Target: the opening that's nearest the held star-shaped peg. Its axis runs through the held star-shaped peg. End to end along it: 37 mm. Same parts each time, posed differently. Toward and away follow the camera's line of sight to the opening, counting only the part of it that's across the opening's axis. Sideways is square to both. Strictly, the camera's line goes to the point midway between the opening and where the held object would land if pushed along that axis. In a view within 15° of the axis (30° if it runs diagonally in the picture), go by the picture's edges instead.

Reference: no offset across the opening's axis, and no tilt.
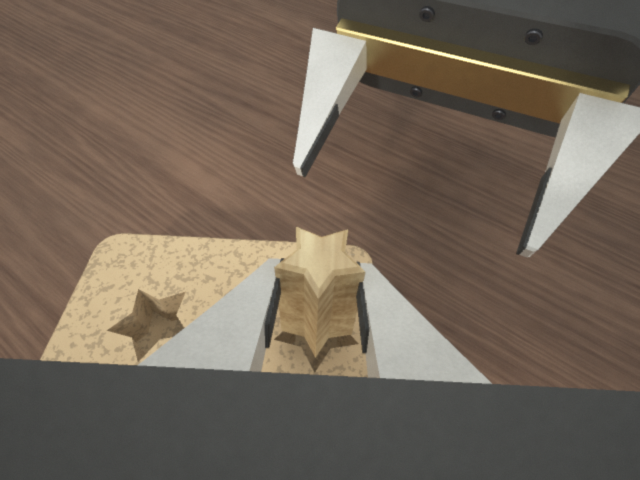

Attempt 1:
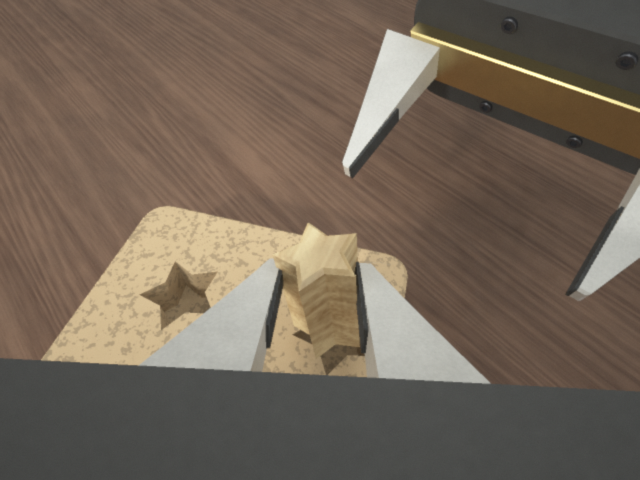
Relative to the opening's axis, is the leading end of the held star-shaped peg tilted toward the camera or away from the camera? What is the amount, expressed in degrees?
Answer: Toward, 3°
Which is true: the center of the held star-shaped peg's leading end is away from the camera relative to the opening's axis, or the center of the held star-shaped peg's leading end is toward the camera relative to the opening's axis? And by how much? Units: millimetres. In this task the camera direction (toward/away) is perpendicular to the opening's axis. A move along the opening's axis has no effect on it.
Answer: 0 mm
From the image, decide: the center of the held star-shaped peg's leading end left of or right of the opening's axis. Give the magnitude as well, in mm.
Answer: Left, 2 mm
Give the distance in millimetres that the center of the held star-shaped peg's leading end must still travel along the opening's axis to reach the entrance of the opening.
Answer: 2 mm

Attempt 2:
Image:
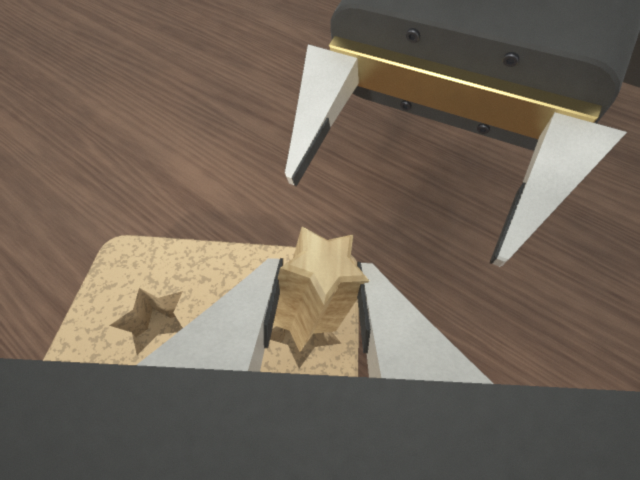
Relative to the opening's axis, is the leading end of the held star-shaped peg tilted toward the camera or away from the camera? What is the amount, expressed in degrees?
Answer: Away, 5°
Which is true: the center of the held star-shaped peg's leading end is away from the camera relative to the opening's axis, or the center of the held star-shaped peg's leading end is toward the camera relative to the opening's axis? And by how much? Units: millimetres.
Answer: Toward, 2 mm
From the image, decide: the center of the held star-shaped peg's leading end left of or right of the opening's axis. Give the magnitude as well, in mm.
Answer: 0 mm
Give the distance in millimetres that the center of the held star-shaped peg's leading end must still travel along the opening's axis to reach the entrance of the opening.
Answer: 13 mm

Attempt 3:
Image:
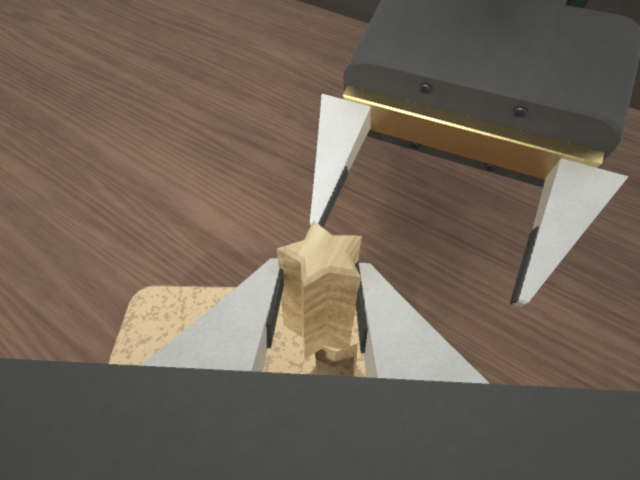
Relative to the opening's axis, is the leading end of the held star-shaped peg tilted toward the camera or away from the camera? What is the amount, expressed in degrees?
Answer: Toward, 6°
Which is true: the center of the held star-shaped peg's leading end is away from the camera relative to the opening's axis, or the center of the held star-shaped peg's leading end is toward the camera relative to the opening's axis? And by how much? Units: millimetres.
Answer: Away, 2 mm
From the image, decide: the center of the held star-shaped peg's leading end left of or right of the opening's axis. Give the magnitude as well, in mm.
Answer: Left, 7 mm
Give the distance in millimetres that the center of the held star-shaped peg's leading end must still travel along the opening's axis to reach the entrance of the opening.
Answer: 28 mm

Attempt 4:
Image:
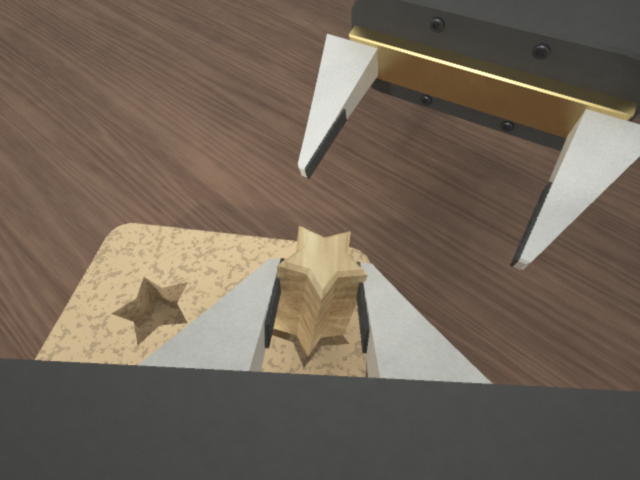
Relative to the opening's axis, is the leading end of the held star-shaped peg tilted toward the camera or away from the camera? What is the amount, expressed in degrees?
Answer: Away, 1°
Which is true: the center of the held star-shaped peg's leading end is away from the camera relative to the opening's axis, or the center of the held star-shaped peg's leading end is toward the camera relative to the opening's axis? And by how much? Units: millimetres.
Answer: Toward, 2 mm
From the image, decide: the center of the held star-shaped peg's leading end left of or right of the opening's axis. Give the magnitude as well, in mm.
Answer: 0 mm
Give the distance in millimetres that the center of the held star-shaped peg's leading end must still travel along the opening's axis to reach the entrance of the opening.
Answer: 7 mm

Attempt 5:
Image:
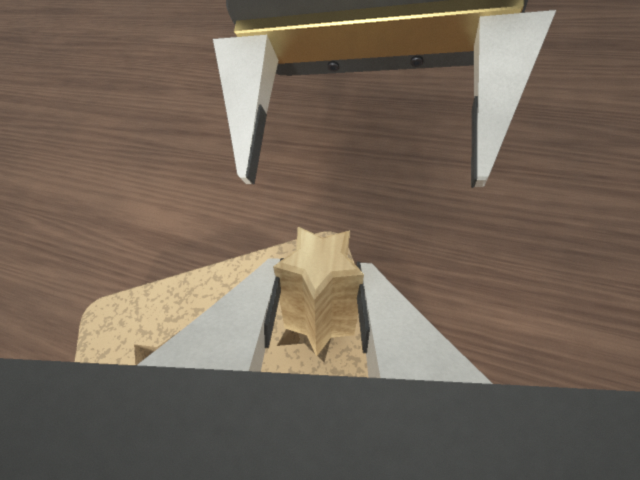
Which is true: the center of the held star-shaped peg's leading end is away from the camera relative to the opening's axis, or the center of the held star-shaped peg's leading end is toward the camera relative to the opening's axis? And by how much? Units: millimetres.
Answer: Toward, 3 mm
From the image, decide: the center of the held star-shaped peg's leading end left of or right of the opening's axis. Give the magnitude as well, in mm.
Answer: Right, 2 mm
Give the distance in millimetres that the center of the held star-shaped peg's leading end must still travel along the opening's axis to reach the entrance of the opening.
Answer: 4 mm
